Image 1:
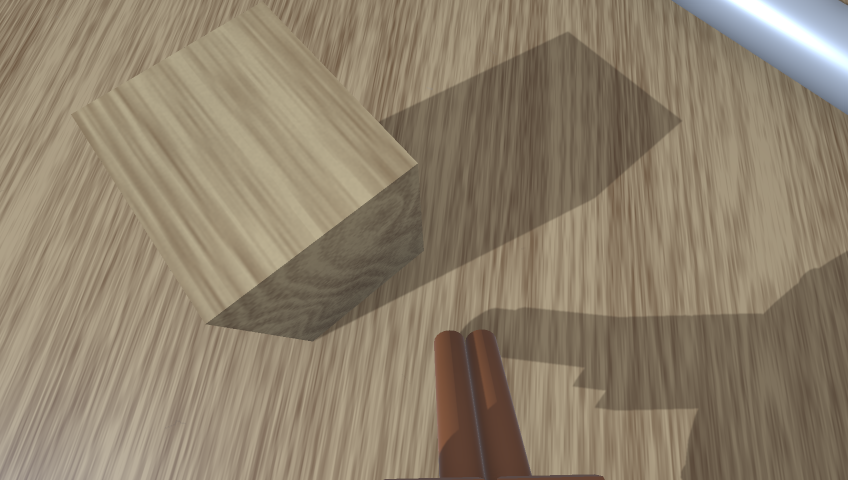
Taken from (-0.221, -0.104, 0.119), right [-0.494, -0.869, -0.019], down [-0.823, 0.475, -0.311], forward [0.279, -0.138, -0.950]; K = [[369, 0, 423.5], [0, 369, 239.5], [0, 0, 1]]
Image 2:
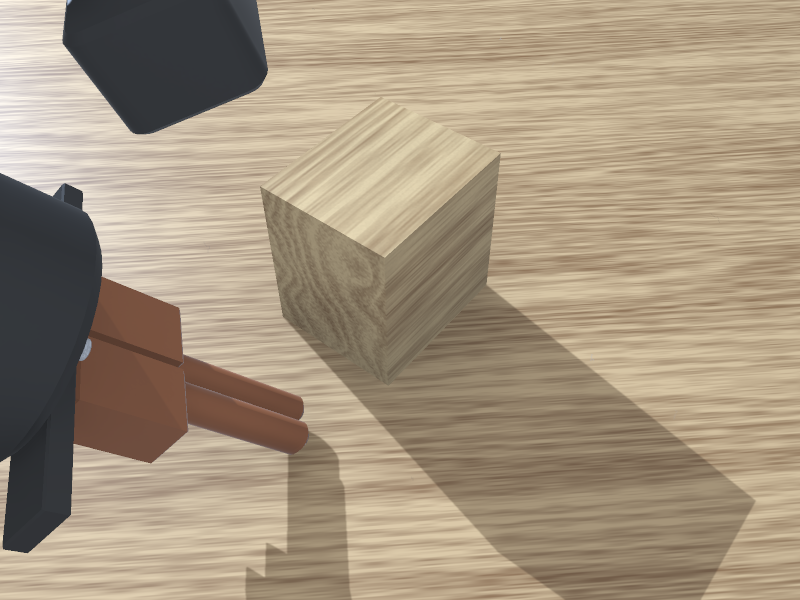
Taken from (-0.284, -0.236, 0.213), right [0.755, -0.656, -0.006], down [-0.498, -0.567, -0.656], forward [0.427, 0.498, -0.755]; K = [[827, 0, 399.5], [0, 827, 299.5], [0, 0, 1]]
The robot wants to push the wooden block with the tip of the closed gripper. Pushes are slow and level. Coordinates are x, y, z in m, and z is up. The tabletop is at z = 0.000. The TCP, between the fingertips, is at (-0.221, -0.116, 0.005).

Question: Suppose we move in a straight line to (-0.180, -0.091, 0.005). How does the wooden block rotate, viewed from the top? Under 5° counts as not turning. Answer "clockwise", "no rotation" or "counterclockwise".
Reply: clockwise

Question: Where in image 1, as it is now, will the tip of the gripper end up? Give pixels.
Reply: (330, 266)

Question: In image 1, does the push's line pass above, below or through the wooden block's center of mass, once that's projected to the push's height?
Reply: Below it

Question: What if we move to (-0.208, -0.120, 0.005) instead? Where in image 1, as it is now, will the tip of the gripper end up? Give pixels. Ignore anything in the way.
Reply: (454, 295)

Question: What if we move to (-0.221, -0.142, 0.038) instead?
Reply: (578, 270)
